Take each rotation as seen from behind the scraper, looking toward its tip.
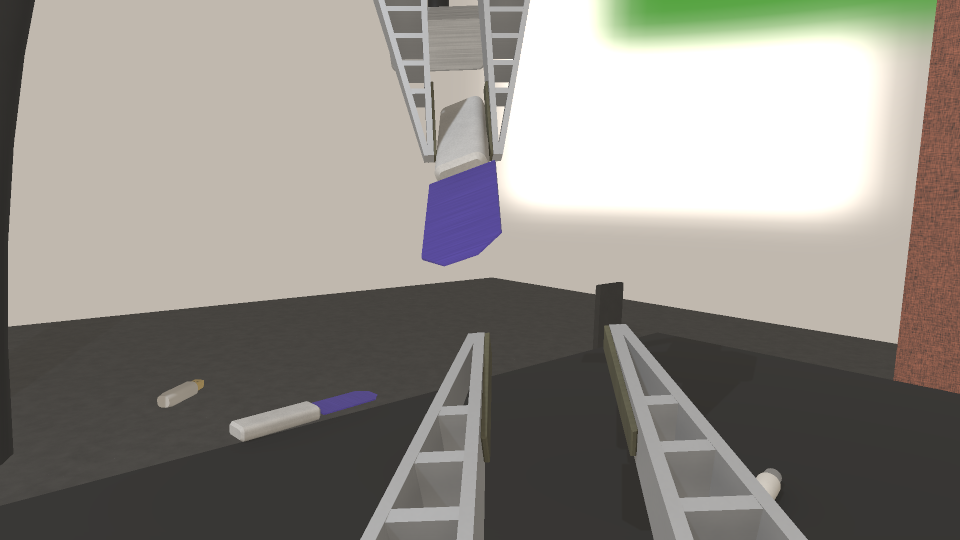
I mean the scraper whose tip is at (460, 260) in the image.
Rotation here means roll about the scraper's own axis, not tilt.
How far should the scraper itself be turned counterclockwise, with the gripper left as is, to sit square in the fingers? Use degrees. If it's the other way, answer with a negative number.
24
